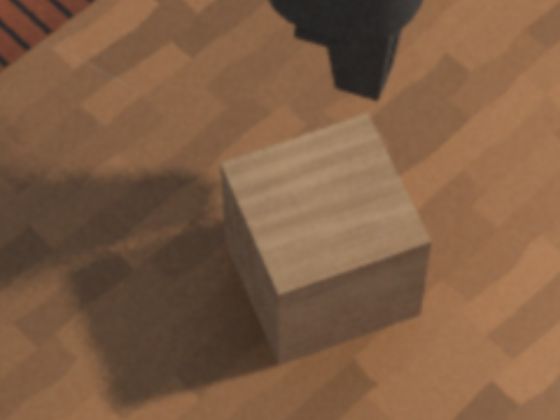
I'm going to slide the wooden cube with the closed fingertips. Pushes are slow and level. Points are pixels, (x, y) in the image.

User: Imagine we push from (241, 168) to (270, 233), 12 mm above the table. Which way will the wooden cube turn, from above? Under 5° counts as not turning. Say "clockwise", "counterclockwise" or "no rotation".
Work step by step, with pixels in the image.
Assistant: In the image, it goes mostly down.
The center of mass is at (323, 241). Projected to the push's height, it's at (322, 263).
The push's line passes left of the center of mass.
Pushing down, left of the center of mass, turns it counterclockwise.
Answer: counterclockwise
